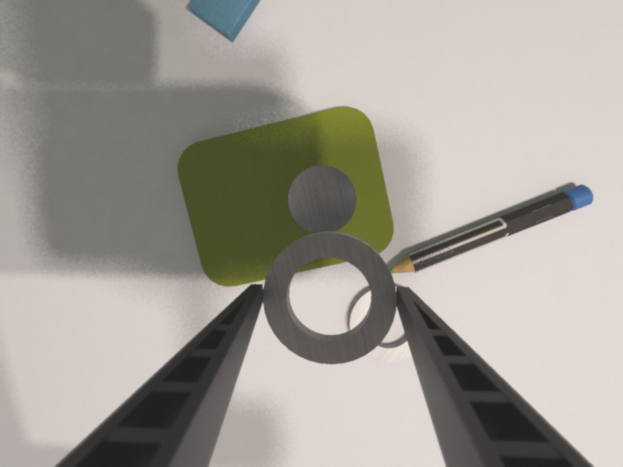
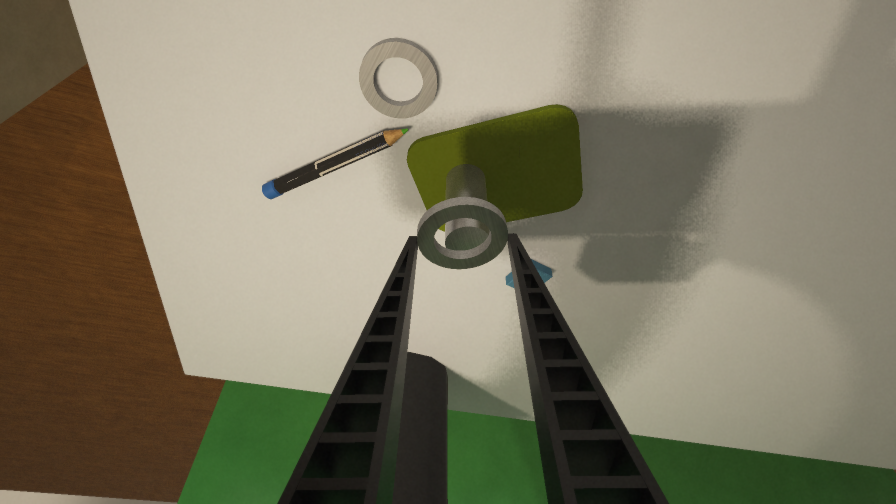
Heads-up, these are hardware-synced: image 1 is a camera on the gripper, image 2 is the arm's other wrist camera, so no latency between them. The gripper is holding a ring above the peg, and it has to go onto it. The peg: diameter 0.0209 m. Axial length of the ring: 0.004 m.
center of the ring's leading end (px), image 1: (329, 295)
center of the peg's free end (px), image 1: (322, 200)
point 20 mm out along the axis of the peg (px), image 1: (320, 201)
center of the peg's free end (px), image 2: (468, 243)
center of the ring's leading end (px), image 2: (461, 231)
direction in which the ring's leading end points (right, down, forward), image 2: [-0.05, -0.73, 0.68]
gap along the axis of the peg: 17.8 mm
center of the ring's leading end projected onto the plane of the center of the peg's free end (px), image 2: (461, 201)
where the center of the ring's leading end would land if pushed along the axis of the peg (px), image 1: (329, 280)

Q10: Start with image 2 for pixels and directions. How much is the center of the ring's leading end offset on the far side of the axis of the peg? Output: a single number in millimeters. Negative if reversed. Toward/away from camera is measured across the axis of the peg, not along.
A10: -24.9

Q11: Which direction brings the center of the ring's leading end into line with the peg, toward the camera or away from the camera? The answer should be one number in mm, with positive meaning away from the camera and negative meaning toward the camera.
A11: +24.9

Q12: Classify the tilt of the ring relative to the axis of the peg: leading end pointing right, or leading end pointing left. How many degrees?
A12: 3.3 deg left

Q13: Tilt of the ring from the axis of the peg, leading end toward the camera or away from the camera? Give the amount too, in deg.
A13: 0.5 deg toward

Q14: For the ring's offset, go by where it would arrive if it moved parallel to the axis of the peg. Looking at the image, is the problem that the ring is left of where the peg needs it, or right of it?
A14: It's left of it.

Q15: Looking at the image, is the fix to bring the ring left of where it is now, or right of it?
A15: The fix is to bring it right.

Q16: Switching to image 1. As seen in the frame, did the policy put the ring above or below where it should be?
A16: Below

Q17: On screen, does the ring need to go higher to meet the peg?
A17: Yes

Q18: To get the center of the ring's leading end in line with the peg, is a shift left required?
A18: yes

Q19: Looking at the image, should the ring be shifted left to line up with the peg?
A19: Yes
